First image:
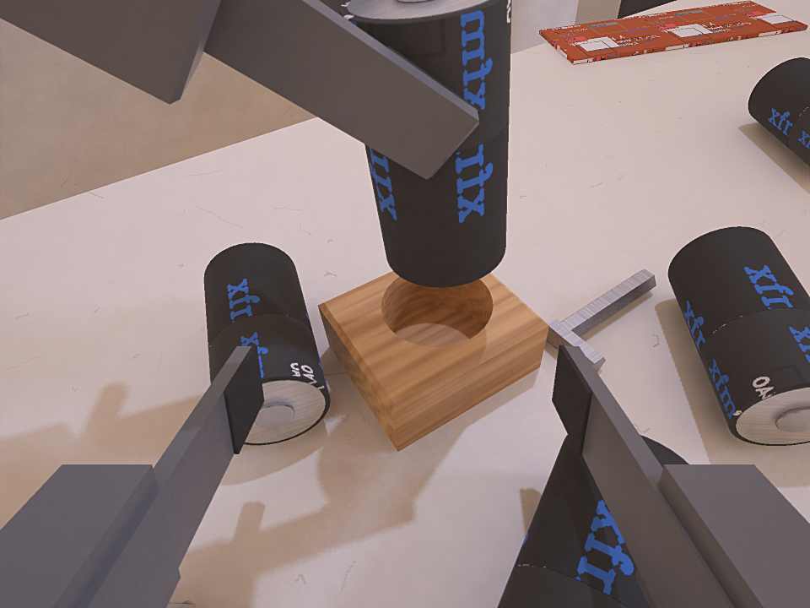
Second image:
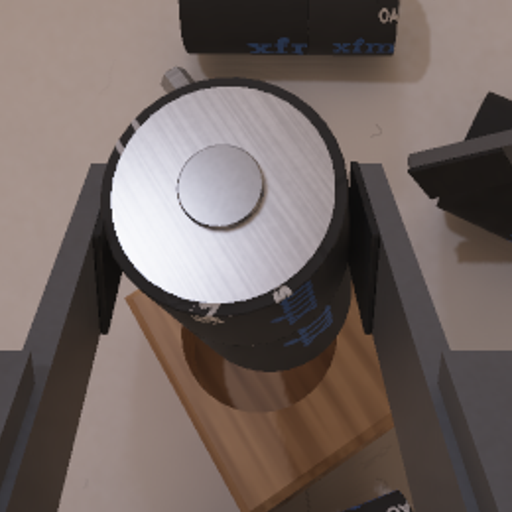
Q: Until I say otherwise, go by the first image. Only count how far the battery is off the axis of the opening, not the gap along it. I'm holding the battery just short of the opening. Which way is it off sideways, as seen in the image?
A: Right.
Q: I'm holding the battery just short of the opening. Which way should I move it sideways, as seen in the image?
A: Left.
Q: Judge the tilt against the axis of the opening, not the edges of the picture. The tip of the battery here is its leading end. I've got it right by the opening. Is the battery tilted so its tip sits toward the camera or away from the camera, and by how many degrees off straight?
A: Tip toward the camera, 2°
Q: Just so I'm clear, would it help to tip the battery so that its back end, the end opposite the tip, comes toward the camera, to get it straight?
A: Yes
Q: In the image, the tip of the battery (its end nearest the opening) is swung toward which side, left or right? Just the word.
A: right
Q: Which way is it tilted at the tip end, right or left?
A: right
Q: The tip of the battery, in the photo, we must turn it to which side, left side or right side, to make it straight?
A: left
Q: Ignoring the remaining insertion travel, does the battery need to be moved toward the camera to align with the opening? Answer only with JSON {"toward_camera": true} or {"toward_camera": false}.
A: {"toward_camera": false}
